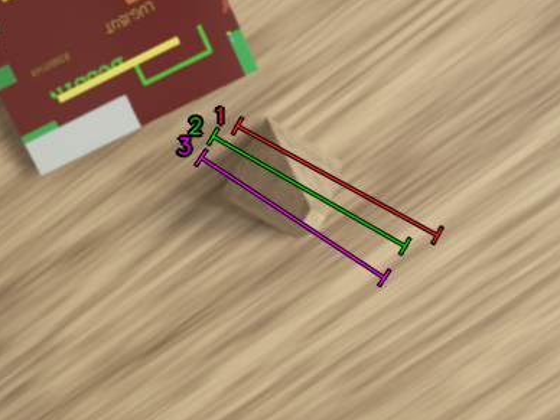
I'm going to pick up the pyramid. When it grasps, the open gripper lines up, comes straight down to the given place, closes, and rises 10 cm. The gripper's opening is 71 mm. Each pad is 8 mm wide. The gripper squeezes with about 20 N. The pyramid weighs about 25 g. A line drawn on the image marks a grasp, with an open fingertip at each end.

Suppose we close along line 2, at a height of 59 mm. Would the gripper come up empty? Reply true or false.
false
